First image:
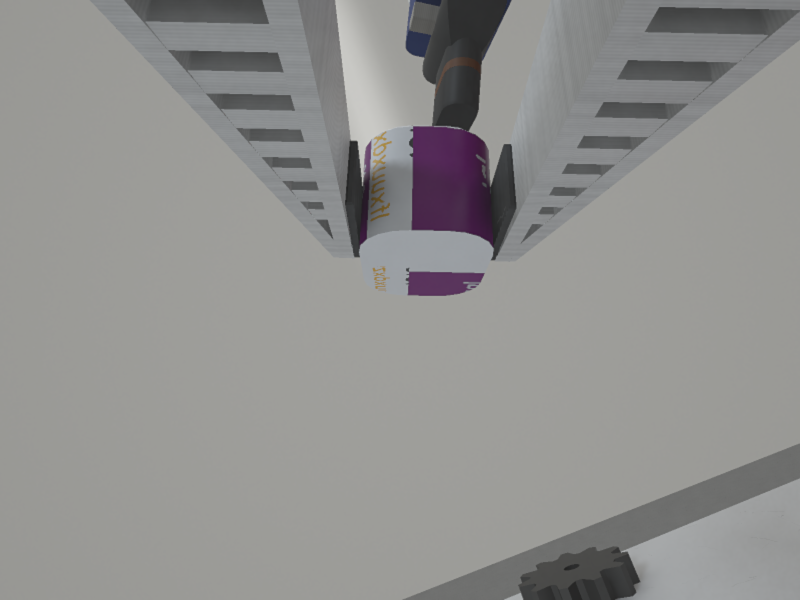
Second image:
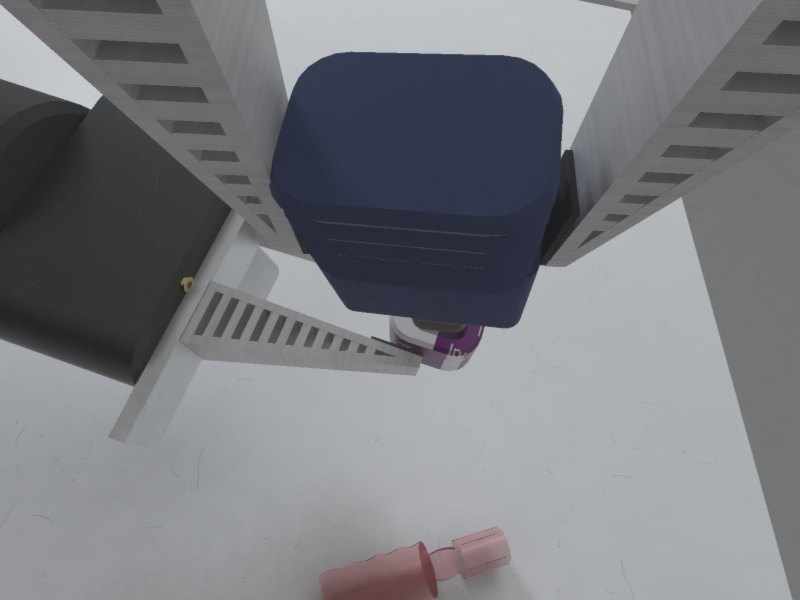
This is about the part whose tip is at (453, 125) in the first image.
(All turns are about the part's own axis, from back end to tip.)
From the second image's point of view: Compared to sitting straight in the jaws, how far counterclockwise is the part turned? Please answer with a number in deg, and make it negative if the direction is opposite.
-6
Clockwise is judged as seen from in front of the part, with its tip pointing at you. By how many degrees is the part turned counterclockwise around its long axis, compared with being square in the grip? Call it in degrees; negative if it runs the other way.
6
